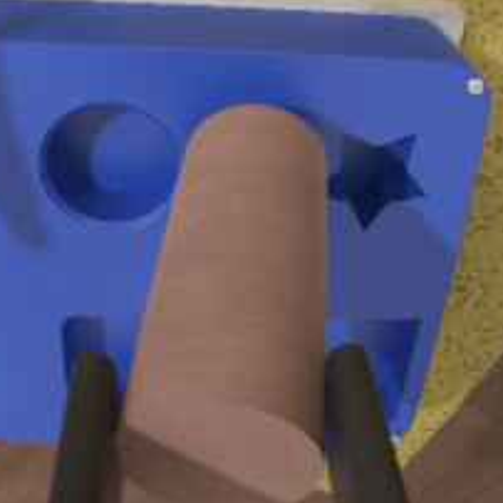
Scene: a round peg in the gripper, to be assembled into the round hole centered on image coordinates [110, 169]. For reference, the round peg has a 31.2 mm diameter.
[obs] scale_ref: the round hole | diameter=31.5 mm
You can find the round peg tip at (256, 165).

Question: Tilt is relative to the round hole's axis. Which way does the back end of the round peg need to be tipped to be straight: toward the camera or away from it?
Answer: The back end needs to be tipped toward the camera.
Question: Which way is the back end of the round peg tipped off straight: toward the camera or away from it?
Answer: The back end is tipped away from the camera.
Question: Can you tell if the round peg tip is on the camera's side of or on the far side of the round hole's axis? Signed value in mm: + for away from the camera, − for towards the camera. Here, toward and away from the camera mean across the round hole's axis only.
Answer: -8.0
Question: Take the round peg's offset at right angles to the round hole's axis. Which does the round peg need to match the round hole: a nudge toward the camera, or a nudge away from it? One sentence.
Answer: It needs a nudge away from the camera.
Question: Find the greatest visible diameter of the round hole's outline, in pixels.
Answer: 133 px
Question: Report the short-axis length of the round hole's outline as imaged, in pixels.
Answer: 115 px
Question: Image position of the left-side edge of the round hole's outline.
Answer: (44, 165)
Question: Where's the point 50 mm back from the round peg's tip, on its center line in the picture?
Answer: (234, 334)
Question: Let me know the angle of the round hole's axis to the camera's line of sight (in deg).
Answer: 30°
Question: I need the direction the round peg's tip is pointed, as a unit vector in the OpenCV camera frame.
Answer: [0.08, -0.48, 0.87]
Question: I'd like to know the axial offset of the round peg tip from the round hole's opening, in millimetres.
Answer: 9.1 mm
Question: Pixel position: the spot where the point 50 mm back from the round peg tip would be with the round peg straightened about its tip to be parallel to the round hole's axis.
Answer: (275, 308)
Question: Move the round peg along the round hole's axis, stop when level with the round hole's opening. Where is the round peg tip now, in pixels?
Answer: (253, 146)
